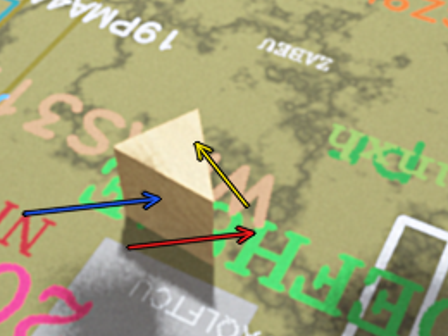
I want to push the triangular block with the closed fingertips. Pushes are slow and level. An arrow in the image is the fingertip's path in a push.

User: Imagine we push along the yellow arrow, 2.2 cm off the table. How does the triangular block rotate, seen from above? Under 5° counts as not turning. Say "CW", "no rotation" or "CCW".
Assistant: CCW
